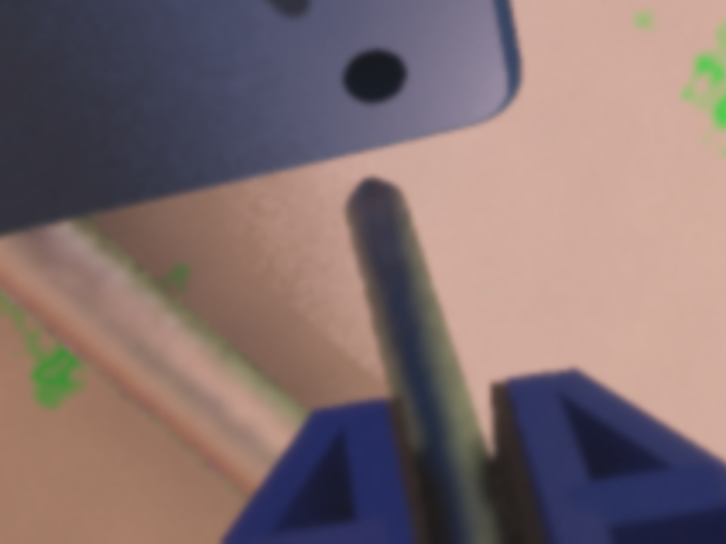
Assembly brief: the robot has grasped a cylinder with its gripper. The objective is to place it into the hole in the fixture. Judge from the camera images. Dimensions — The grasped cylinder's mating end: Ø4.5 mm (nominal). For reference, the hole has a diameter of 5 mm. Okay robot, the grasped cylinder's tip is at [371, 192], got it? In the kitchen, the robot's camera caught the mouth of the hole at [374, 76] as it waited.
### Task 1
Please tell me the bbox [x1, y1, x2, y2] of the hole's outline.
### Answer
[342, 48, 407, 103]
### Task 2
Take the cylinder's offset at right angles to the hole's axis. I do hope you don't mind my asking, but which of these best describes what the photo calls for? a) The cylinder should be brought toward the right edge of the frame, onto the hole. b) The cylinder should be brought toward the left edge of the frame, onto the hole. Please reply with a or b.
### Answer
a
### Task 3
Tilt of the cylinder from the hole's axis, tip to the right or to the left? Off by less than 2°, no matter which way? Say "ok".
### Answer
Left
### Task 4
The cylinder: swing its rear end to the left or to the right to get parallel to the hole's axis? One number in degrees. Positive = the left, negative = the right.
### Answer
3
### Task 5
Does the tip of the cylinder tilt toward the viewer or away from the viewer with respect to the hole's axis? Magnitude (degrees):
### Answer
Away, 11°
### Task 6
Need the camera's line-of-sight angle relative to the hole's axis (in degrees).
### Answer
35°
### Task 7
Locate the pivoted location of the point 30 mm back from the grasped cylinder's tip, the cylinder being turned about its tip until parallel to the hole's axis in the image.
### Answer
[439, 539]
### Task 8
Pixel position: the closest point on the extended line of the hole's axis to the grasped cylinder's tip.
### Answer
[393, 157]
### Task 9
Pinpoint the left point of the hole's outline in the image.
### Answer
[343, 83]
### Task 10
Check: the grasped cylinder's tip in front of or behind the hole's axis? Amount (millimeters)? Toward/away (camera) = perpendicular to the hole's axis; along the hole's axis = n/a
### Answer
Behind, 3 mm
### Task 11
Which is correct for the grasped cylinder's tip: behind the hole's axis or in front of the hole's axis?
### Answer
Behind
